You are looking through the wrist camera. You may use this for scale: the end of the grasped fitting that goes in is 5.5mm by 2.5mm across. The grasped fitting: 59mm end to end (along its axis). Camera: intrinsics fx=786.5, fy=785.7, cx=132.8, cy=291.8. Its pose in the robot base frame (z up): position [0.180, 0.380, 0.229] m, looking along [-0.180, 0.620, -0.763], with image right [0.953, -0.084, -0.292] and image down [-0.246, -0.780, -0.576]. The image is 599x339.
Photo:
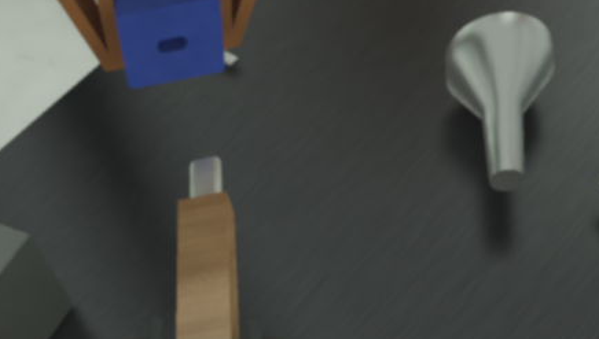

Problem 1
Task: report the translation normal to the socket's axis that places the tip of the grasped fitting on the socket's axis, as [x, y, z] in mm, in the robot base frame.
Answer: [-0.6, 0.1, 9.0]
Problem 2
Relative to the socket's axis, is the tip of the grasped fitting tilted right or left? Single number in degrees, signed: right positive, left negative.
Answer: +9
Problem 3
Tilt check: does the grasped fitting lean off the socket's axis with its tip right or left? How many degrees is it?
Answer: 9° right
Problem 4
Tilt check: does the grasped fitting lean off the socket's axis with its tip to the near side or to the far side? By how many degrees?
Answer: 3° to the near side
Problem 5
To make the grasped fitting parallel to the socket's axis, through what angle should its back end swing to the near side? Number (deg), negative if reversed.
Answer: +3
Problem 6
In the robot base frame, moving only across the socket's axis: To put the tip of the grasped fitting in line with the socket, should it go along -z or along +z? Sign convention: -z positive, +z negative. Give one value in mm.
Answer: -9.0
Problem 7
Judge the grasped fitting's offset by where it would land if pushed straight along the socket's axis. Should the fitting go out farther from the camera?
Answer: No
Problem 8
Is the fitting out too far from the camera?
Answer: Yes
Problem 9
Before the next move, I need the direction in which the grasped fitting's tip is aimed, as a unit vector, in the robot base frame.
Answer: [0.14, 0.99, 0.03]
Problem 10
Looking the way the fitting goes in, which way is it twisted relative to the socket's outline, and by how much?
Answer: Counterclockwise, 10°
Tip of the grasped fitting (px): (205, 163)
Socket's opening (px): (172, 44)
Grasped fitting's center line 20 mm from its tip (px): (207, 252)
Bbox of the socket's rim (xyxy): [157, 36, 187, 52]
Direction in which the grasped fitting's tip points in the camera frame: [0.04, -0.82, 0.57]
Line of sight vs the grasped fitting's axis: 46°
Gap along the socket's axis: 24.3 mm
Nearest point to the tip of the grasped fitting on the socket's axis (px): (190, 126)
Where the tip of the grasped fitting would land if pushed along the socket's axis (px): (187, 81)
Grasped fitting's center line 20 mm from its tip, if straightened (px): (224, 245)
